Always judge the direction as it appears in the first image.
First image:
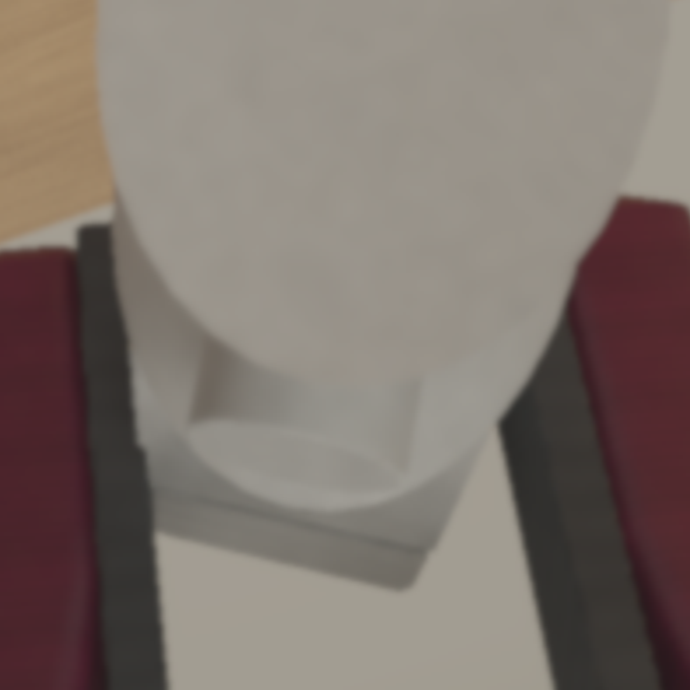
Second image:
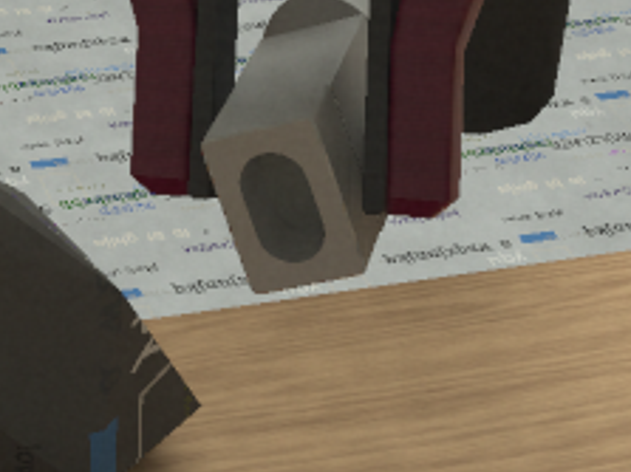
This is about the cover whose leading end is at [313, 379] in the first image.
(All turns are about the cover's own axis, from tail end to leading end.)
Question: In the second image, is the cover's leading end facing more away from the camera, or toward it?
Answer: Toward
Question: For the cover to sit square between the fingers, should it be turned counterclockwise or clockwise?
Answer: Counterclockwise
